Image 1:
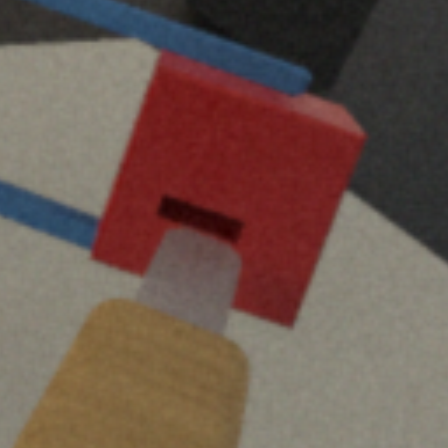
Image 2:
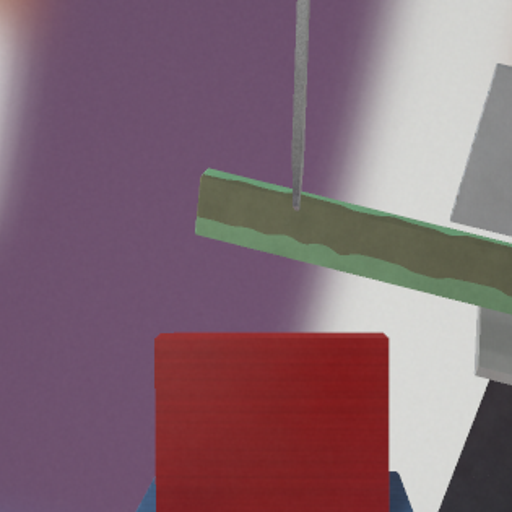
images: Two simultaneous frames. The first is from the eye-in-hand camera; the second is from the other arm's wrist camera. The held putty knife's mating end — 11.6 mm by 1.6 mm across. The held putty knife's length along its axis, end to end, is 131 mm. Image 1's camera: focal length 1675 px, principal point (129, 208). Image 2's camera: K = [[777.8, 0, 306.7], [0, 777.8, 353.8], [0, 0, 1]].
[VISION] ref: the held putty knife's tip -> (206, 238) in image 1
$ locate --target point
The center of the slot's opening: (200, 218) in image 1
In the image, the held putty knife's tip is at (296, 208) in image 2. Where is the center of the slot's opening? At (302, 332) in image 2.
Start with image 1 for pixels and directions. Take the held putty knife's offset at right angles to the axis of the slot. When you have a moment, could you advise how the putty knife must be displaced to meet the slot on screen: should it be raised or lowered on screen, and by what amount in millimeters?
Lowered, 0.7 mm

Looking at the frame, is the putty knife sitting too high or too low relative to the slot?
Too high

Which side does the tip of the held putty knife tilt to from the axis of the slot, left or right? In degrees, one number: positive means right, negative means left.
5

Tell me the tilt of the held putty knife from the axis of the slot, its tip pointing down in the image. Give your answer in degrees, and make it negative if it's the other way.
-1

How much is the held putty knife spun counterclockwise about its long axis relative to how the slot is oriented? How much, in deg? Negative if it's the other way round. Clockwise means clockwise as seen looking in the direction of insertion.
-2
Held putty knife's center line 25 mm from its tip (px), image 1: (192, 277)
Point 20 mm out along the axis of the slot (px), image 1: (201, 243)
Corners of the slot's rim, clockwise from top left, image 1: (163, 193), (245, 222), (237, 244), (155, 215)
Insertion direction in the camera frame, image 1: [0.03, -0.18, 0.98]
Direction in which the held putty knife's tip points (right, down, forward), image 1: [0.12, -0.19, 0.98]
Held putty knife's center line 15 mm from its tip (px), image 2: (299, 113)
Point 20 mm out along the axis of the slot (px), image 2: (301, 208)
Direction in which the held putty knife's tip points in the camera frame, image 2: [-0.04, 0.99, 0.10]
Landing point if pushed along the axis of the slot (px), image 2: (296, 332)
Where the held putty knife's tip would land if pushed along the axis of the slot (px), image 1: (205, 214)
